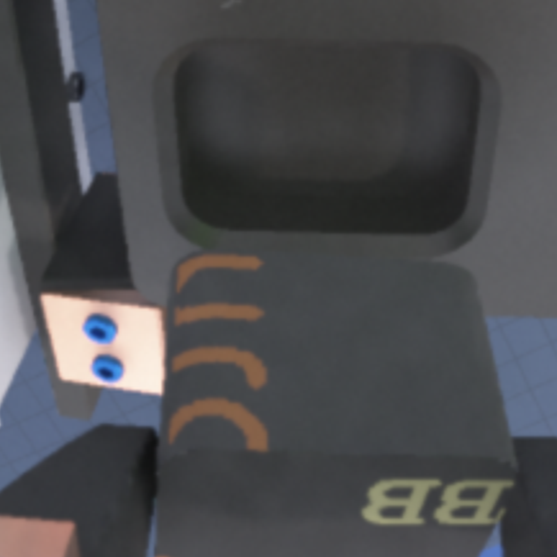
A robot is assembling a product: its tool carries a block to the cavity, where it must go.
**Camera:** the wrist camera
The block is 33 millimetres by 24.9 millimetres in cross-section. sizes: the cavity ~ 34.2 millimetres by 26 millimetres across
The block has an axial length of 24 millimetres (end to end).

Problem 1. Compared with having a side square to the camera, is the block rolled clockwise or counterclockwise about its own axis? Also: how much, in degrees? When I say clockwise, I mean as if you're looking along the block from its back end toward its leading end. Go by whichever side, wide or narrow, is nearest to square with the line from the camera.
clockwise, 10.6°

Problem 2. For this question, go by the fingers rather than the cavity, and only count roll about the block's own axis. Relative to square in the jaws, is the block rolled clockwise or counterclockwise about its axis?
clockwise

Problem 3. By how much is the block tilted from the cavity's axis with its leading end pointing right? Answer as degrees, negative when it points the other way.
-4.8

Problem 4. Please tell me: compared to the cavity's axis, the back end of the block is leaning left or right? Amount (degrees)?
right, 4.8°

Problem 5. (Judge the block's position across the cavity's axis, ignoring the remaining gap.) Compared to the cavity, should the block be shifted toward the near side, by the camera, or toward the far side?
Toward the near side, 14 mm.

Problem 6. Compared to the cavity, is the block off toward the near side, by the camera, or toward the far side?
Toward the far side, 14 mm.

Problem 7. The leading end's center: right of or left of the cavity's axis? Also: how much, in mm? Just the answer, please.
0 mm

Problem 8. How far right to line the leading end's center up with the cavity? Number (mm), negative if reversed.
0

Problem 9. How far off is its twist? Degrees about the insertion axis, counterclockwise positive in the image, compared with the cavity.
-7.3

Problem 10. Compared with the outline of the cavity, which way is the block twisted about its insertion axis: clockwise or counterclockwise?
It's twisted clockwise.

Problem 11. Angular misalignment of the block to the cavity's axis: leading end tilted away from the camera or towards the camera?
towards

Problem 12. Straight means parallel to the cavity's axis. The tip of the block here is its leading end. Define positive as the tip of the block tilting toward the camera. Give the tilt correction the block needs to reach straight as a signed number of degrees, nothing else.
-3.1
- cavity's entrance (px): [325, 155]
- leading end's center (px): [316, 334]
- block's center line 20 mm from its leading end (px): [327, 487]
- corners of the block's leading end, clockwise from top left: [170, 244], [488, 263], [436, 407], [162, 395]
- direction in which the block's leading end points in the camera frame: [-0.04, -0.67, 0.74]
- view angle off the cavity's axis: 35.8°
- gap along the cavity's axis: 15 mm
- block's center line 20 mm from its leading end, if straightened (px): [310, 481]
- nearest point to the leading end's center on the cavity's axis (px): [322, 239]
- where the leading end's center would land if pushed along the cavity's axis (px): [319, 248]
